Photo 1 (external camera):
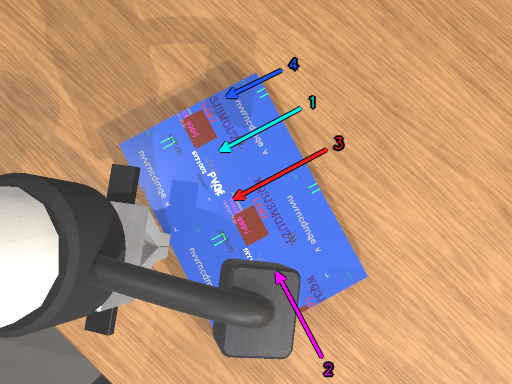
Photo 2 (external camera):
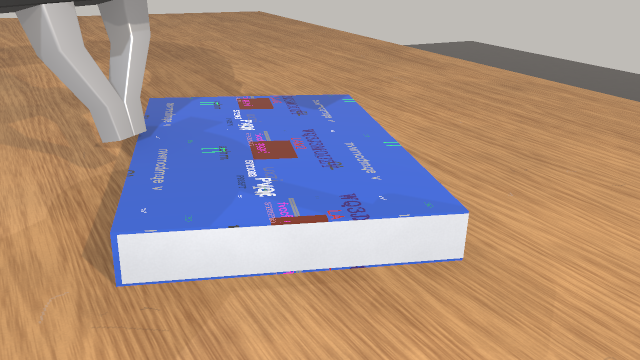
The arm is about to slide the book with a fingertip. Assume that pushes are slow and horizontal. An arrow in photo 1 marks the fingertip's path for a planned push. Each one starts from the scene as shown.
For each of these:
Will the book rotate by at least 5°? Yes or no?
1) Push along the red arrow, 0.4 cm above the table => Yes
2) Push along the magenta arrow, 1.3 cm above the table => No
